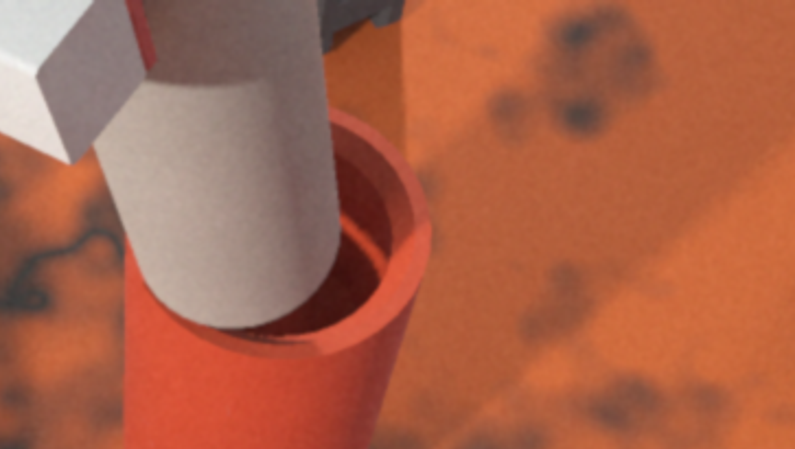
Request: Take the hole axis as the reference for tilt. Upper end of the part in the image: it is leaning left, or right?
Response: left
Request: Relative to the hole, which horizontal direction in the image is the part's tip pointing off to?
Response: Right
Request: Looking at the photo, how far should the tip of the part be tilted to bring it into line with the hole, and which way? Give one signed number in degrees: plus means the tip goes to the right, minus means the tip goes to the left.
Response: -9°
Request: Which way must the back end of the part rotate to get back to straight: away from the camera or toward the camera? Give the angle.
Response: Away from the camera, 8°
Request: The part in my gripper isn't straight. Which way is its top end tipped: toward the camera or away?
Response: Toward the camera.
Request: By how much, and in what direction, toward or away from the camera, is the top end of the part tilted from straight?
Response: 8° toward the camera
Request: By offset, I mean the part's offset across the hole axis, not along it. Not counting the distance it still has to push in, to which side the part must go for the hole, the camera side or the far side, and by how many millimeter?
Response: To the far side, 4.7 mm.
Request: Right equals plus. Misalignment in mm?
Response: -4.1 mm
